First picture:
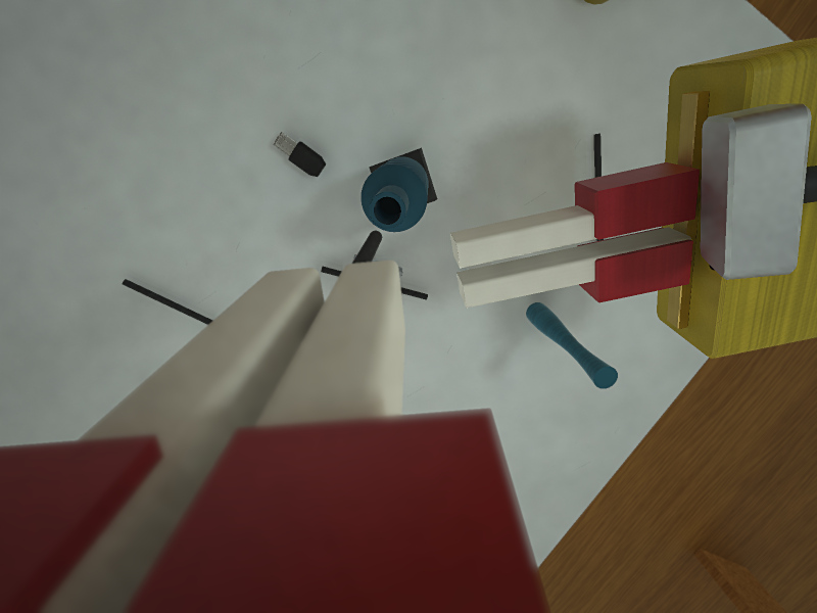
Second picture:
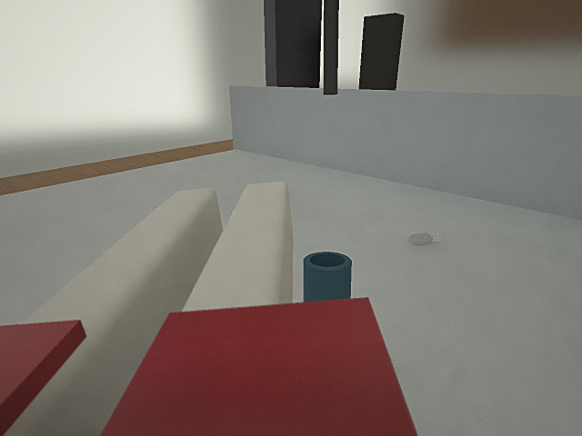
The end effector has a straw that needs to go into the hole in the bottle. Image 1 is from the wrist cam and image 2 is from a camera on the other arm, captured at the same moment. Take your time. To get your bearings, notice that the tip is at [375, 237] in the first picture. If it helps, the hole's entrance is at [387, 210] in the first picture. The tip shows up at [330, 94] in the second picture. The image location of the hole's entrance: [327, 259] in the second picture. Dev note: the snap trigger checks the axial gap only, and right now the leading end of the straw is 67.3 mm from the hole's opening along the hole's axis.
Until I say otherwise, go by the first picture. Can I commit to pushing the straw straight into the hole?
Yes. It's lined up and straight, so slide it straight in.
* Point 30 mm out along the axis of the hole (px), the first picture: [381, 221]
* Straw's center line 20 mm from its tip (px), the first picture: [369, 249]
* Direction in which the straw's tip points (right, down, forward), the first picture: [0.05, -0.38, 0.93]
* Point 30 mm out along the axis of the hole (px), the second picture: [327, 191]
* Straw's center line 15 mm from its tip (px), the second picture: [330, 50]
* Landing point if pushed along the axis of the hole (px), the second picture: [328, 261]
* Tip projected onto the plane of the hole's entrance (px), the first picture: [390, 209]

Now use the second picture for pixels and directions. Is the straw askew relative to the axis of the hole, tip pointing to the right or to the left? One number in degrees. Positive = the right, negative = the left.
0
